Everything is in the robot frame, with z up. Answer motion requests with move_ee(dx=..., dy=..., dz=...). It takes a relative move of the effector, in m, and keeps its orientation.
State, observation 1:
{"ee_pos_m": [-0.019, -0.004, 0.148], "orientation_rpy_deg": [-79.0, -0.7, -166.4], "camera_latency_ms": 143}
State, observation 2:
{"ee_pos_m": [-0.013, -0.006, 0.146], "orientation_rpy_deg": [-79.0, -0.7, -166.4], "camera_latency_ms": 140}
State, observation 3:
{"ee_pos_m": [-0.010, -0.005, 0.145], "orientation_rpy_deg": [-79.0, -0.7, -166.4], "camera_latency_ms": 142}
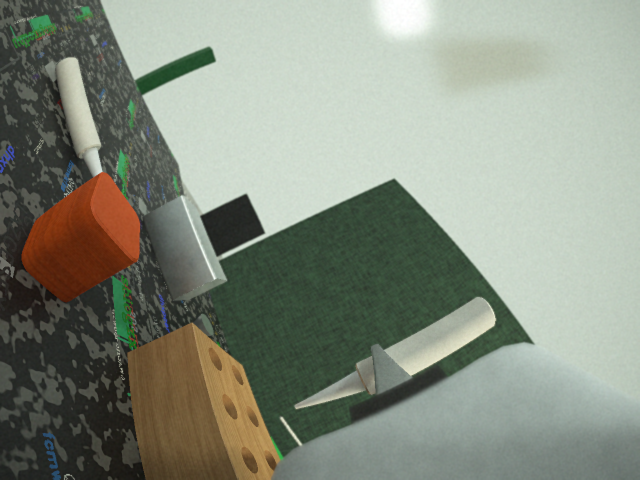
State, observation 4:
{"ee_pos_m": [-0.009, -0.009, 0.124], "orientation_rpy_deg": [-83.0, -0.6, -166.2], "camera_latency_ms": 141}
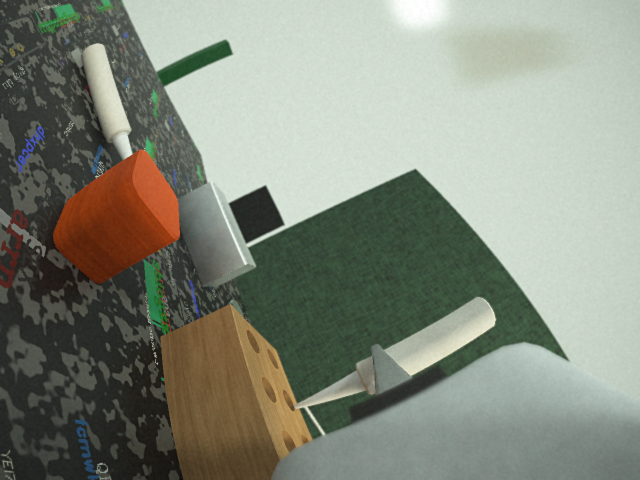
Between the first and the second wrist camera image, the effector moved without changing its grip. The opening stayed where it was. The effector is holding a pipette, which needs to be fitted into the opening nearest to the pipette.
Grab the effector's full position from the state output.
[-0.009, -0.009, 0.124]
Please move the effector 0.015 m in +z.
move_ee(dx=0.000, dy=0.000, dz=0.015)
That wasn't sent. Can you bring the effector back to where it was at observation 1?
move_ee(dx=-0.010, dy=0.005, dz=0.024)
